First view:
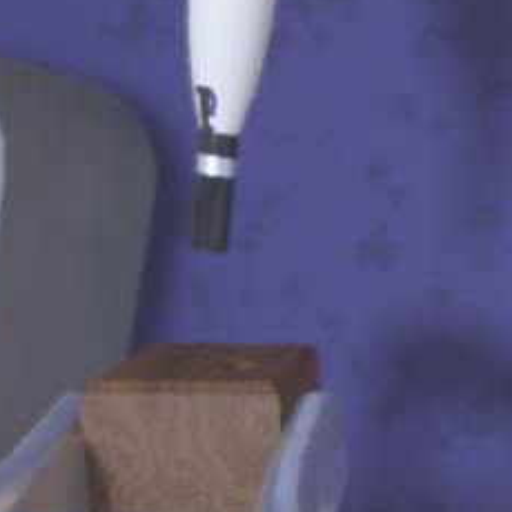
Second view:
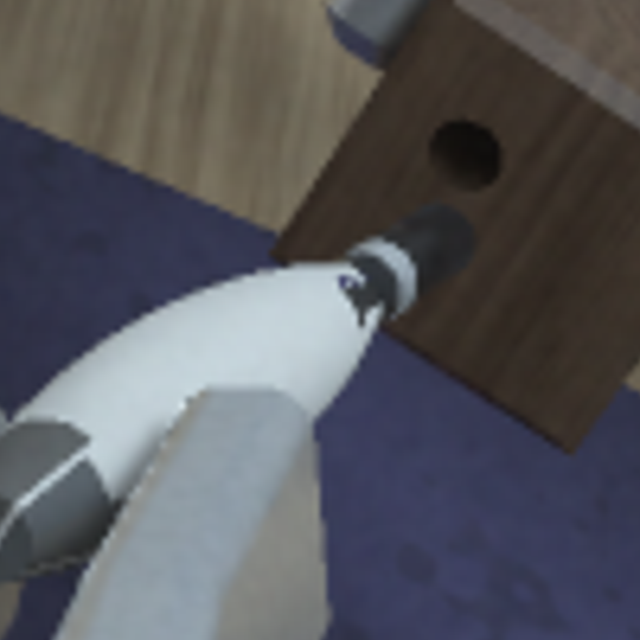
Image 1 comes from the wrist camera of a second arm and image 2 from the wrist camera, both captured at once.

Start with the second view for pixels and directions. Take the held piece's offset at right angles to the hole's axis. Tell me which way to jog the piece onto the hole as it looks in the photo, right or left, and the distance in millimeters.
Left, 3 millimeters

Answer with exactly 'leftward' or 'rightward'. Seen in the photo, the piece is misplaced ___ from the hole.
rightward

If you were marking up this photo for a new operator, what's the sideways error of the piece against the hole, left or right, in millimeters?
Right, 3 mm

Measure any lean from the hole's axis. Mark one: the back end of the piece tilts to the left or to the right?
left

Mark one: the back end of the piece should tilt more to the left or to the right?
right

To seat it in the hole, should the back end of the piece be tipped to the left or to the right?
right

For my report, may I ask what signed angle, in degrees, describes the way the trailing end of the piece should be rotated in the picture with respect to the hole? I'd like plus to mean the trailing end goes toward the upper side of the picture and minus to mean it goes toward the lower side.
-5°

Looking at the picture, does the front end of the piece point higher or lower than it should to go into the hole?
lower
